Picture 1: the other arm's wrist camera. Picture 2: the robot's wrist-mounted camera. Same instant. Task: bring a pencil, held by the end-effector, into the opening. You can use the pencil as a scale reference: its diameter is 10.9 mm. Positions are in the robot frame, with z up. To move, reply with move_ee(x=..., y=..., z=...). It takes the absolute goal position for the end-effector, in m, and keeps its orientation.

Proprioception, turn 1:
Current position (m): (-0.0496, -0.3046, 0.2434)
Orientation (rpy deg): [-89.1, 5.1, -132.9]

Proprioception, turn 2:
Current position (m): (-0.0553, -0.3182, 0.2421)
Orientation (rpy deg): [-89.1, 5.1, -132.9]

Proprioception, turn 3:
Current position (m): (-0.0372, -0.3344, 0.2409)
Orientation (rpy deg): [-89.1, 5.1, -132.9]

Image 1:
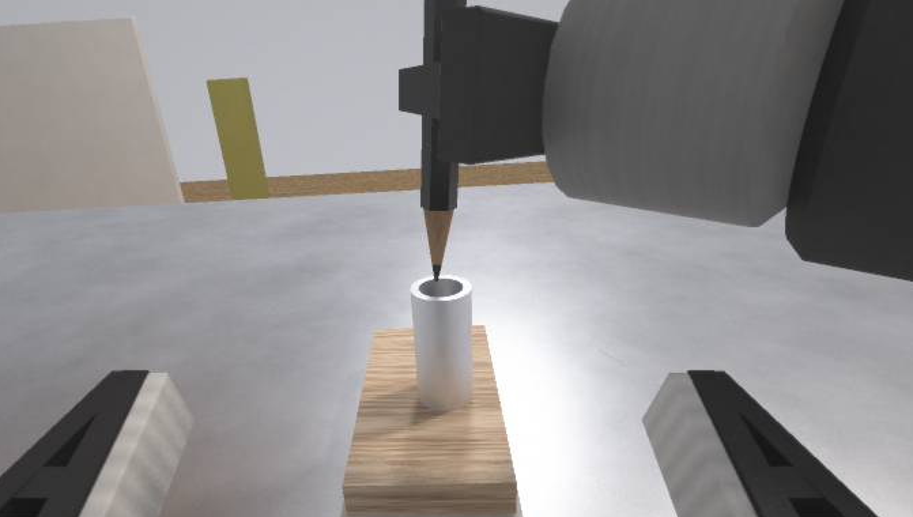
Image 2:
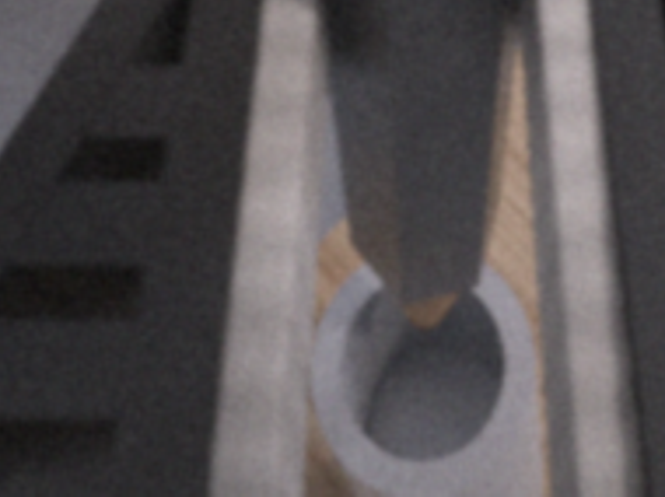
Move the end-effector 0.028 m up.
move_ee(x=-0.0372, y=-0.3344, z=0.2689)
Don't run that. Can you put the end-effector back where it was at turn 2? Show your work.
Now at (-0.0372, -0.3344, 0.2409)
Move by (-0.0181, 0.0162, 0.0012)
x: -0.0372 - 0.0181 = -0.0553
y: -0.3344 + 0.0162 = -0.3182
z: 0.2409 + 0.0012 = 0.2421
Answer: move_ee(x=-0.0553, y=-0.3182, z=0.2421)
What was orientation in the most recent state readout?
[-89.1, 5.1, -132.9]
